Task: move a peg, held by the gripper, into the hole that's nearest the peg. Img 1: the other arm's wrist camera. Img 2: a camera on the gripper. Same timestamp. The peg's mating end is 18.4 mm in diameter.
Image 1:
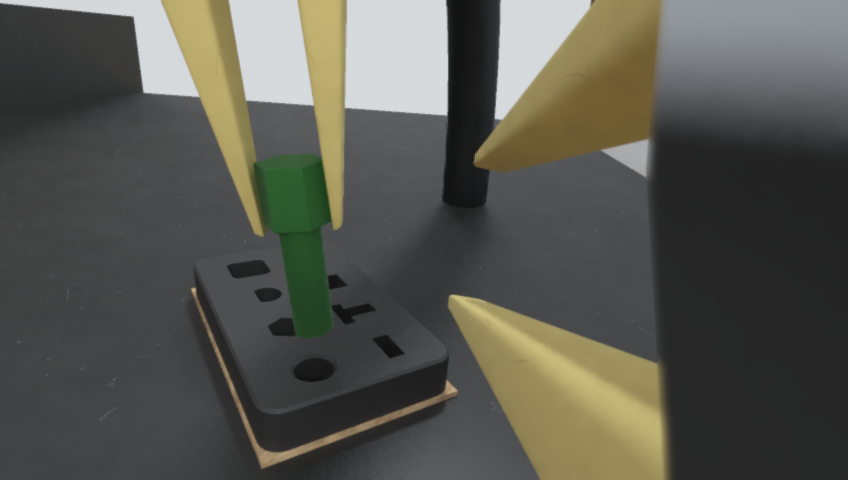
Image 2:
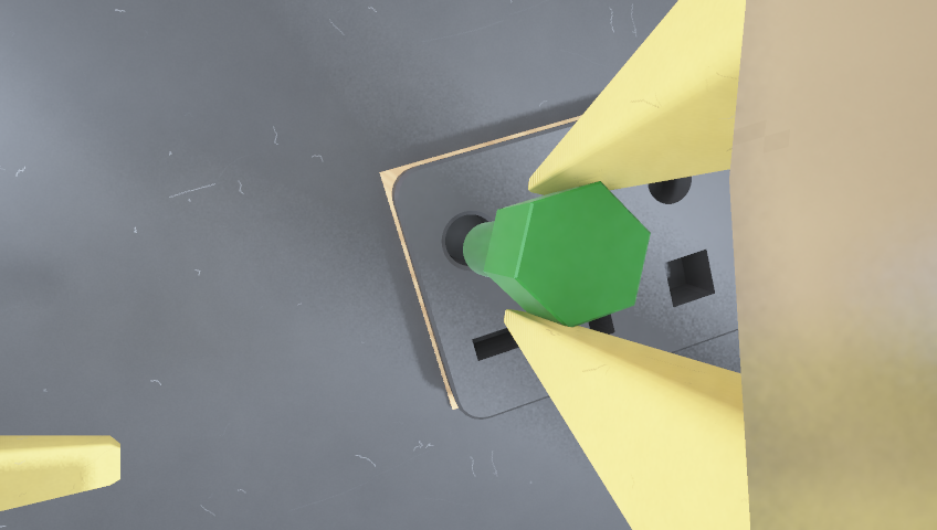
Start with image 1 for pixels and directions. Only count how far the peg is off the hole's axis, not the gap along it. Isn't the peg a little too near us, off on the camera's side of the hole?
No

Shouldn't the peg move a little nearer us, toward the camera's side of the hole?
Yes

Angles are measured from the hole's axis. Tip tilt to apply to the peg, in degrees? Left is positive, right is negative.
+6.6°

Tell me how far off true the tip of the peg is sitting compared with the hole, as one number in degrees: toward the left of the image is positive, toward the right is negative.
-6.6°
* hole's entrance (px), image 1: (314, 367)
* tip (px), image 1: (314, 327)
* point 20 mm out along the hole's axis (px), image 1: (313, 332)
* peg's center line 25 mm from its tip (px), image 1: (307, 280)
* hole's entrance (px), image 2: (471, 241)
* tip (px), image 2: (489, 249)
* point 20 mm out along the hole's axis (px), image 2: (482, 247)
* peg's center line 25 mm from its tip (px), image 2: (509, 250)
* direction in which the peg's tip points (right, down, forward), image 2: [-0.21, -0.03, 0.98]
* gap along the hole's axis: 21.4 mm
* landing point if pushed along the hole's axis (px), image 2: (477, 242)
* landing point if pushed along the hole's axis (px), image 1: (314, 364)
